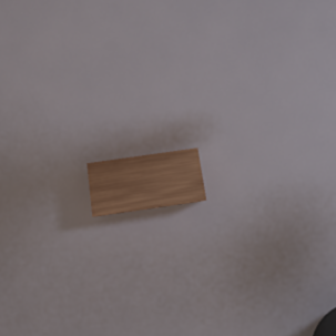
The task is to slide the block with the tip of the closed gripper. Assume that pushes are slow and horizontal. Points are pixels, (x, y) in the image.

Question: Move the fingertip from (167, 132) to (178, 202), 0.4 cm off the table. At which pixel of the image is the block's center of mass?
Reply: (146, 182)

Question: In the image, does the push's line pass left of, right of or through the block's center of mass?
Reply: Right of it

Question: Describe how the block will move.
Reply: It slides, and turns clockwise by about 45° (seen from above).
